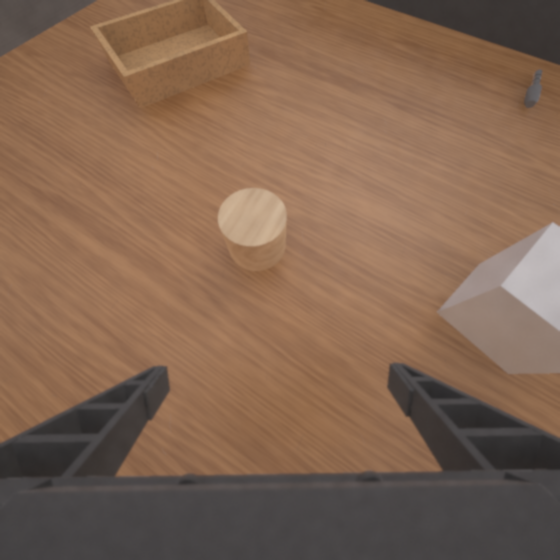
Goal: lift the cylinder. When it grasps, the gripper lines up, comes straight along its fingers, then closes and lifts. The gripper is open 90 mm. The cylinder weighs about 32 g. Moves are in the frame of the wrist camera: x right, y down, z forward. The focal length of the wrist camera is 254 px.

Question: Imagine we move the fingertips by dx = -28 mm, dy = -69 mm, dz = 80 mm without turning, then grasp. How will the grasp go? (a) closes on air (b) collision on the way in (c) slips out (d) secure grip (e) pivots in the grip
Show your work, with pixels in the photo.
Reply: Open fingertips: [179, 239] and [303, 238]
Their height above the table: 9 mm
Way in: clear.
The fingers overlap it by 36 mm from their tips.
Width at the pads: 42 mm
Once gripped, the pads press on it head-on.
Weight: about 32 g
Center of mass: [255, 231]
The pads can hold that.
Answer: d

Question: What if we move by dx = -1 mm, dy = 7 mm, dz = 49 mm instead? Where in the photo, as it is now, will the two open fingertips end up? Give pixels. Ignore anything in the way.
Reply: [202, 358] and [351, 356]

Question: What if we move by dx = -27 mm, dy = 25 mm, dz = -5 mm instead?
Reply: [94, 446] and [323, 443]

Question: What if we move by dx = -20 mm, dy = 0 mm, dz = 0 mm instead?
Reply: [121, 378] and [340, 375]
